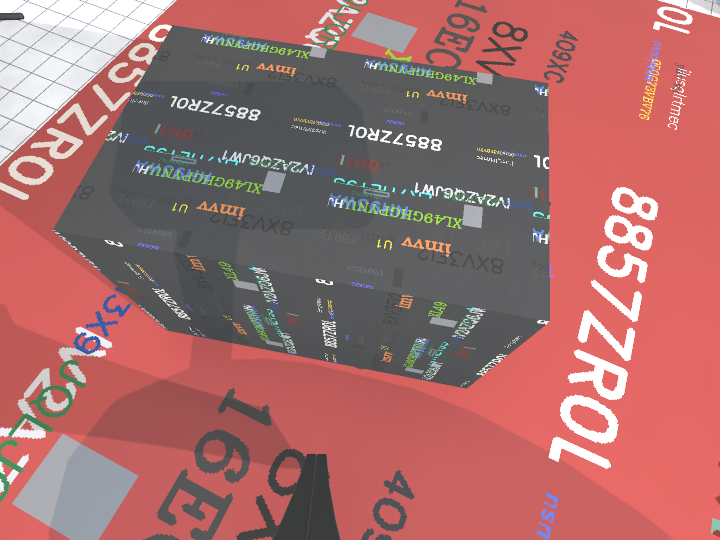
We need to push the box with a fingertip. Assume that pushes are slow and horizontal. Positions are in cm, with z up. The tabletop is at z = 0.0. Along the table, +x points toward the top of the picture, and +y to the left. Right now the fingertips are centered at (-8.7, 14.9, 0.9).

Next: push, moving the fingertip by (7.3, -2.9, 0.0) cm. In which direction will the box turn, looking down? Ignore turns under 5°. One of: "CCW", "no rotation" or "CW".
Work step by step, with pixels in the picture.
The push goes from (316, 468) to (392, 281).
In the picture, it goes mostly up.
The center of mass is at (332, 223). Projected to the push's height, it's at (334, 262).
The push's line passes right of the center of mass.
Pushing up, right of the center of mass, turns it counterclockwise.
Answer: CCW

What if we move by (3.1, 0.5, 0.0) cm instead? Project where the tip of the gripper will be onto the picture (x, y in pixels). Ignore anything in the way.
(308, 380)
